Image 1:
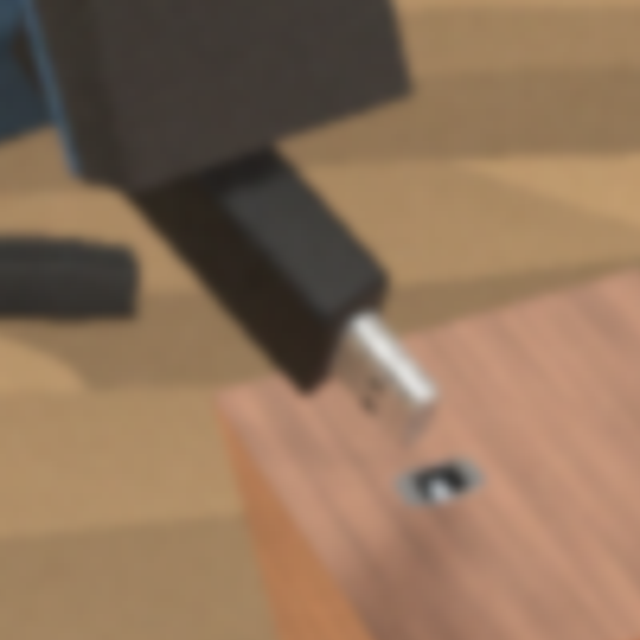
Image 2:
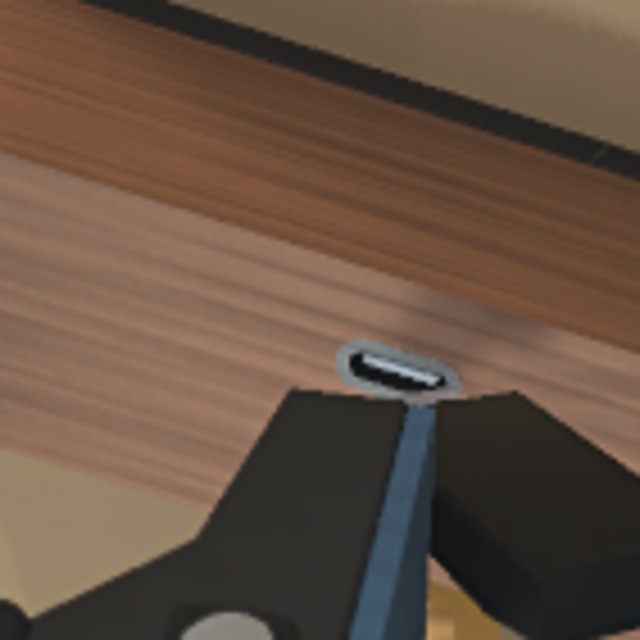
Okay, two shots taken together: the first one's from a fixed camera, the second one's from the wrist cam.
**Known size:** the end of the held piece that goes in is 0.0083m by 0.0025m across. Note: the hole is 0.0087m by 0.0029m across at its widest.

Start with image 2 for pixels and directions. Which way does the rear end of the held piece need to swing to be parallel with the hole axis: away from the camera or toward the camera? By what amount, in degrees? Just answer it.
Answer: away, 25°

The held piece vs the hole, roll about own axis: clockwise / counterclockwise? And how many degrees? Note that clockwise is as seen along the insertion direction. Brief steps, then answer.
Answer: Across its tip, its midline runs from (408, 392) to (408, 421)
Matched to the hole, that would run from (412, 392) to (405, 422)
So it's rolled about 14° counterclockwise
Answer: counterclockwise, 14°

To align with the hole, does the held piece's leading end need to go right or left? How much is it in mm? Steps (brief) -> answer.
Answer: Tip at (408, 407), hole at (398, 375)
Gap along the axis ≈ 3.6 mm
Pushed straight in, it lands at (415, 381)
Its miss has a component of 18.3 px right
Scale that way ≈ 11.78 px/mm
Offset = 18.3 / 11.78 = 1.6 mm
Answer: left, 1.6 mm

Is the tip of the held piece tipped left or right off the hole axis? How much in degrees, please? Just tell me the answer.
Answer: left, 25°
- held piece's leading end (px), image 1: (422, 423)
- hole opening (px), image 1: (439, 482)
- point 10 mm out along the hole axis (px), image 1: (398, 329)
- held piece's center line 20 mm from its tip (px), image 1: (212, 186)
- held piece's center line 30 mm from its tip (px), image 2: (579, 553)
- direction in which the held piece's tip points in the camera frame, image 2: [-0.43, -0.07, 0.90]
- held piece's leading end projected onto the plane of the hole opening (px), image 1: (437, 477)

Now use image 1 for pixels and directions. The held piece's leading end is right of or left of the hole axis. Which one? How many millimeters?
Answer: left, 0.1 mm
